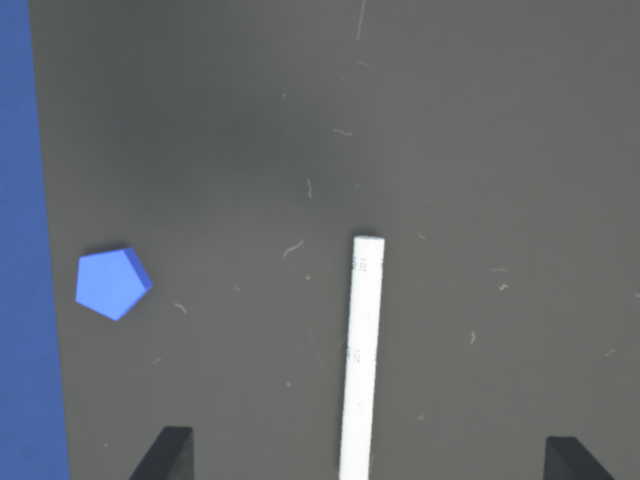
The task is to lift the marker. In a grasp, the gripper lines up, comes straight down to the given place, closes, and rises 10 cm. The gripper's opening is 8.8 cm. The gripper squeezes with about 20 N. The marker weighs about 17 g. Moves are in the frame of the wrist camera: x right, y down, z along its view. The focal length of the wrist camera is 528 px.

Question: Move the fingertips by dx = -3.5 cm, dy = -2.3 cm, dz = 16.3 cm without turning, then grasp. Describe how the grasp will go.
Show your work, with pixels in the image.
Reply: Open fingertips: (200, 296) and (357, 299)
Their height above the table: 0.6 cm
Way in: a finger hits the marker at (365, 317).
Answer: A finger hits the marker on the way in.
